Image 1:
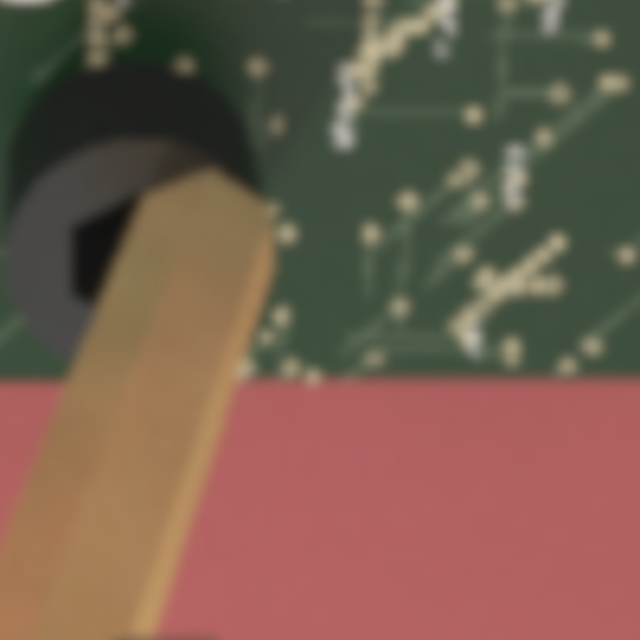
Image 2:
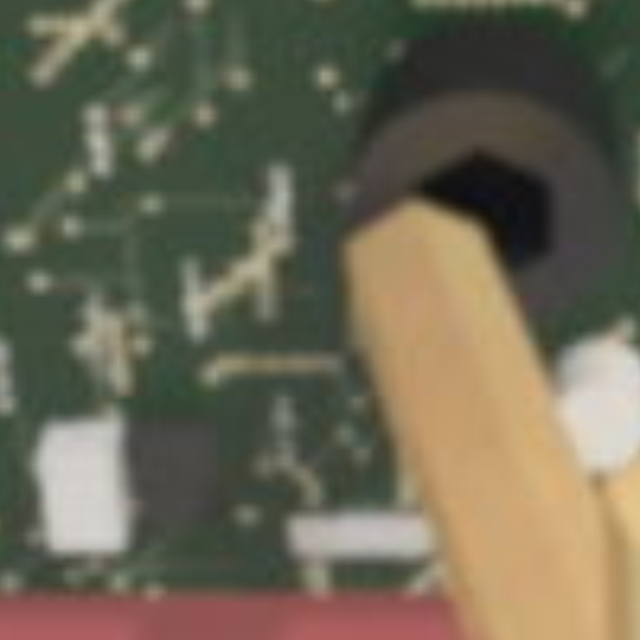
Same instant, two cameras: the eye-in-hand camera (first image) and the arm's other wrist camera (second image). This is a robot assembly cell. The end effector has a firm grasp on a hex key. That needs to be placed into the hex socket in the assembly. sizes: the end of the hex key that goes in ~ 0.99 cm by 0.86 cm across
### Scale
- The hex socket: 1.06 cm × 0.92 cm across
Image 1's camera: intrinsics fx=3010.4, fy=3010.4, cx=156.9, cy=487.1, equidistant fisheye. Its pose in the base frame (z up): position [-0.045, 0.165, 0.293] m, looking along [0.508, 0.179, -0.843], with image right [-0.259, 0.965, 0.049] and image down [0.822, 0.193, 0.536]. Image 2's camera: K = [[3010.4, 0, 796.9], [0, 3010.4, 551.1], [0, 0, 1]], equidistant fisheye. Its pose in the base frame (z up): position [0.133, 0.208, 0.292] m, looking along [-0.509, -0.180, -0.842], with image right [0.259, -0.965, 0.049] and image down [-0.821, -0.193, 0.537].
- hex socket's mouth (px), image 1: x=138, y=260
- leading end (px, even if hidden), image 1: x=209, y=231
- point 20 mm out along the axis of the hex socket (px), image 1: x=152, y=413
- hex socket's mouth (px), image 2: x=482, y=218
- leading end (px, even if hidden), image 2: x=413, y=265
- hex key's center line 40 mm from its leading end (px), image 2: x=539, y=581
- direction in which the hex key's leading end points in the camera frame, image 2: [-0.28, -0.51, 0.81]
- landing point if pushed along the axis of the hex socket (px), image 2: x=414, y=257
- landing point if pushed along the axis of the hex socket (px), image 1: x=208, y=223

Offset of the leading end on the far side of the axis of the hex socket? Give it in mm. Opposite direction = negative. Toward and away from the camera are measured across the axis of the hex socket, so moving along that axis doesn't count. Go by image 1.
-2

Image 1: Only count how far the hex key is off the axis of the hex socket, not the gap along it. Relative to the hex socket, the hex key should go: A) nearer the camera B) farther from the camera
B

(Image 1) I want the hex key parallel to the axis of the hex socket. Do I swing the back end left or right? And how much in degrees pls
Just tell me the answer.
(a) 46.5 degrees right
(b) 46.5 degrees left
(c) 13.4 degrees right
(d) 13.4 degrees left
c

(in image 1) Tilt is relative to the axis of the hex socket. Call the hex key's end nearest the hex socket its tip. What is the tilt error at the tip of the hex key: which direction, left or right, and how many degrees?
Right, 13.4°

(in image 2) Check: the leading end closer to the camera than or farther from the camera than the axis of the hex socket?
farther

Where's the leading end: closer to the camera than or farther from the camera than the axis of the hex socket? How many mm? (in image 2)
farther, 3 mm
